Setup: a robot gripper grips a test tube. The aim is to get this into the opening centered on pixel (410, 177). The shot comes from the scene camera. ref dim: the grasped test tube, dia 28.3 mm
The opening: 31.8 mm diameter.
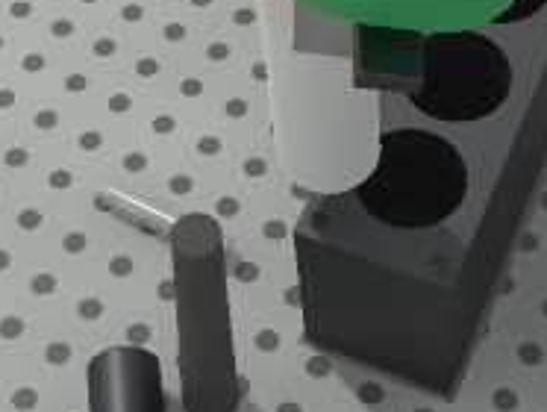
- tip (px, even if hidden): [328, 149]
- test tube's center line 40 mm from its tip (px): [322, 70]
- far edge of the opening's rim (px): [407, 128]
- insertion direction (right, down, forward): [0.09, 0.61, 0.79]
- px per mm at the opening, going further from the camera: 3.2
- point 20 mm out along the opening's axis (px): [409, 141]
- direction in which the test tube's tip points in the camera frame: [0.09, 0.61, 0.79]
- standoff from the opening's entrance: 17.2 mm
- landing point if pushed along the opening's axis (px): [331, 180]
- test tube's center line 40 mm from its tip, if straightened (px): [322, 70]
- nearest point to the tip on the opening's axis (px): [409, 146]
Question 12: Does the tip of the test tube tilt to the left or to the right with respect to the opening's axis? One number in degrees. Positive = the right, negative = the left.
0
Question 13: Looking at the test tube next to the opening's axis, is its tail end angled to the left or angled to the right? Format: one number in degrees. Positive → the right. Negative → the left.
0
